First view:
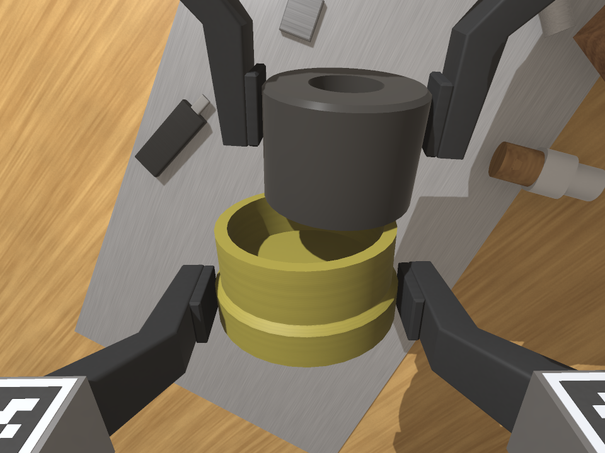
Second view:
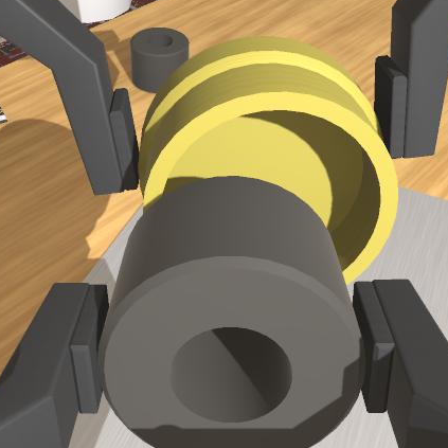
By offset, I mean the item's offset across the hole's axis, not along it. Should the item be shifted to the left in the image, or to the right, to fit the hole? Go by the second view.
It should be shifted to the right.

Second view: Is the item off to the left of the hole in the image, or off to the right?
It's off to the left.

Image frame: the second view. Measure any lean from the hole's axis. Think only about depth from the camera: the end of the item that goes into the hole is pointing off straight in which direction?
Away from the camera

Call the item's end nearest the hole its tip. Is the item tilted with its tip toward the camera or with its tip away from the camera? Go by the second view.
It's tilted 5° with its tip away from the camera.

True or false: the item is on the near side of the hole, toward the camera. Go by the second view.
False

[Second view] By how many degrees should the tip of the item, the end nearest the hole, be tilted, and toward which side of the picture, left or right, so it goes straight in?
3° to the left

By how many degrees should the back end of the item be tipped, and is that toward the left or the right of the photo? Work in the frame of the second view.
3°, toward the right.

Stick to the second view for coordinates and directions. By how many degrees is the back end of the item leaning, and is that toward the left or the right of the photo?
3°, toward the left.
